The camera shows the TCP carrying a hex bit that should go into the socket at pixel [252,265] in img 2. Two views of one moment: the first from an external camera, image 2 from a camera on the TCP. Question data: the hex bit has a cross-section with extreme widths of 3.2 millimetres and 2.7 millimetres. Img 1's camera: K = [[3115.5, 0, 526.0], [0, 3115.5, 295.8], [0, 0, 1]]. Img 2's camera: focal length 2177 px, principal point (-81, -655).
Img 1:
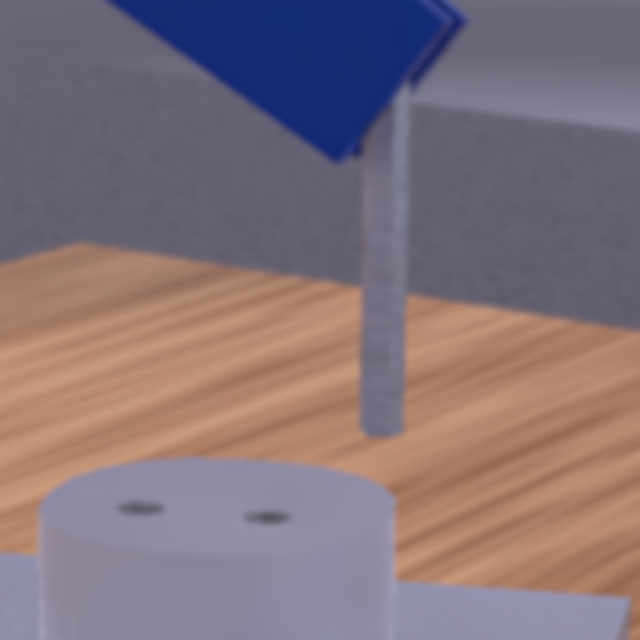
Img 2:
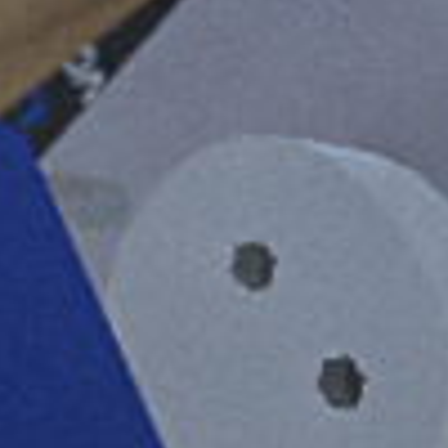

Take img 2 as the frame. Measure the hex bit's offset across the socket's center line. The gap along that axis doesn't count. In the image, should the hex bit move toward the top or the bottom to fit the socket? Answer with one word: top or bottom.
bottom
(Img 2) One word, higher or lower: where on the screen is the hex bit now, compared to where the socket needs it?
higher
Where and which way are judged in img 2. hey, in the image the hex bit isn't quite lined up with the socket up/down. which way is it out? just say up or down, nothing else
up
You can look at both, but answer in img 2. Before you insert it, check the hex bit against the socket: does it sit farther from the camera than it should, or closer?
Farther
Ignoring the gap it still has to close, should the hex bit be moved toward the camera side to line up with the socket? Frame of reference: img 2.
Yes
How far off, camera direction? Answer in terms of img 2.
7.5 mm too far from the camera.
